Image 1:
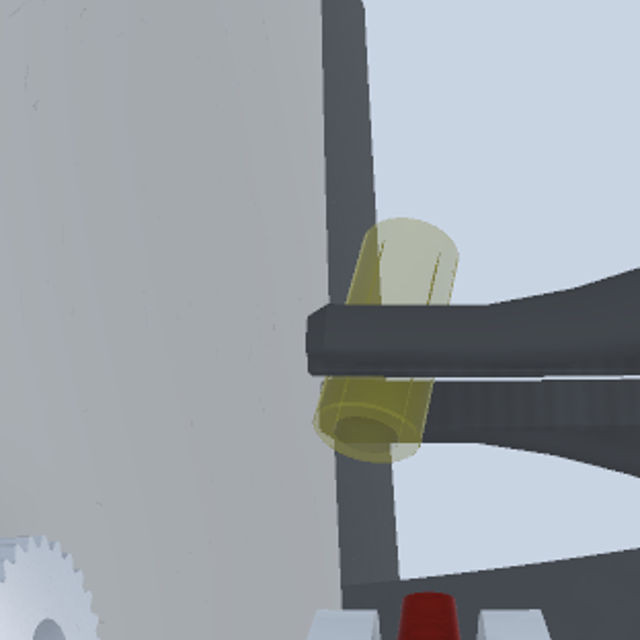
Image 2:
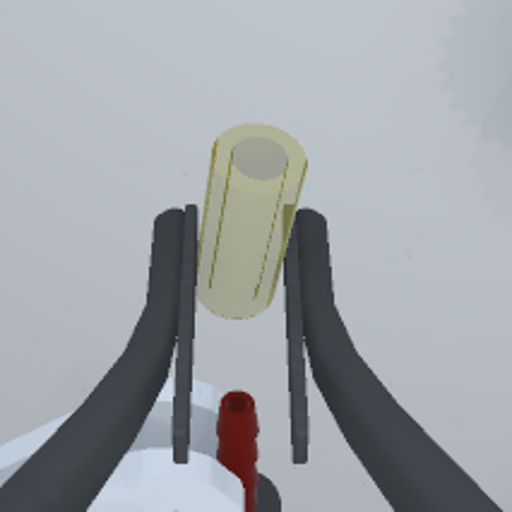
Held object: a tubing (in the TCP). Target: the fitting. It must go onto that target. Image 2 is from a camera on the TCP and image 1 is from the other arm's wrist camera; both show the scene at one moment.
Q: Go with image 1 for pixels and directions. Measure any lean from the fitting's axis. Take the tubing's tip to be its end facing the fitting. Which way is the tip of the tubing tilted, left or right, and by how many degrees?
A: Left, 10 degrees
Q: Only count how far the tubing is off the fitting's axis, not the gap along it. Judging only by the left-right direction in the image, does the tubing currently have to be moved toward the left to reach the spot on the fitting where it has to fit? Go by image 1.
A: No
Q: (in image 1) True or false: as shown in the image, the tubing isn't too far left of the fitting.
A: False
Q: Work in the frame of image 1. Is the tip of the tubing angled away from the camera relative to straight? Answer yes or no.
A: no
